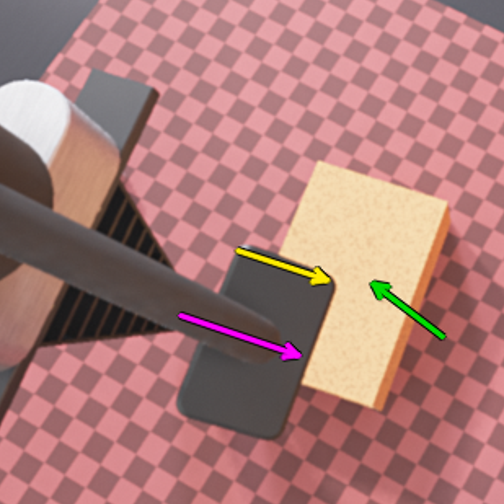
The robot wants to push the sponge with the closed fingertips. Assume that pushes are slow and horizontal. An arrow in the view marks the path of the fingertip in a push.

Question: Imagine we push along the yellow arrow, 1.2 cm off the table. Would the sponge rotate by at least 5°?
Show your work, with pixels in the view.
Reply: The push goes from (238, 250) to (326, 279).
In the view, it goes mostly right.
The center of mass is at (349, 286).
The push's line passes through the center of mass.
Pushing right, through the center of mass, slides it with almost no turn.
Answer: No
